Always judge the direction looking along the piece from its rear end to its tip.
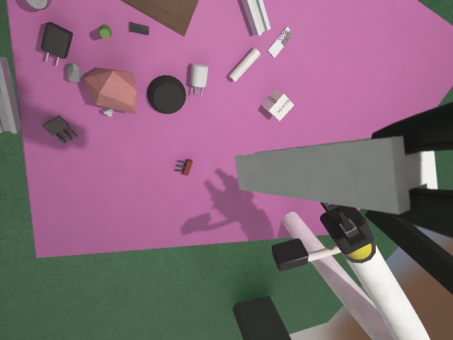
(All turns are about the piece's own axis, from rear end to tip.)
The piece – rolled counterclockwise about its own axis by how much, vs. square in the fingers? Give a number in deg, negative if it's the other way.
10.4
